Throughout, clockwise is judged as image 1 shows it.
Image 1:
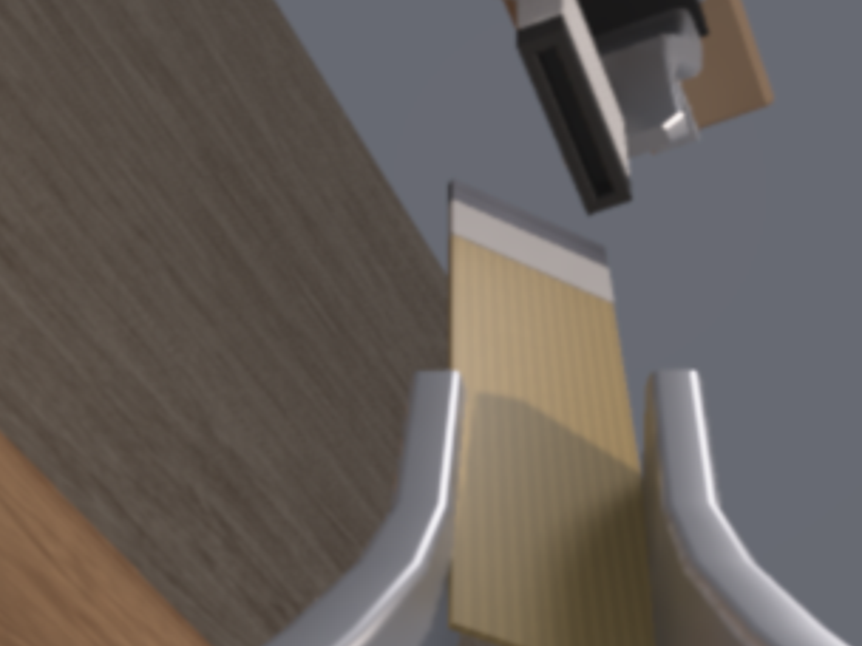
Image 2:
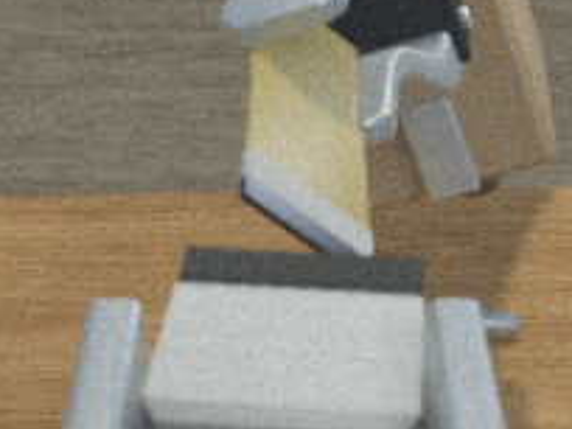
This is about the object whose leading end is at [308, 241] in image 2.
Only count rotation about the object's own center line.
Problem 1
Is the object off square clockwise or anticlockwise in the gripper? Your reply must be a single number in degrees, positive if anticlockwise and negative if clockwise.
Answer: -29.7
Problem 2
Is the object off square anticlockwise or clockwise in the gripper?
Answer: Clockwise
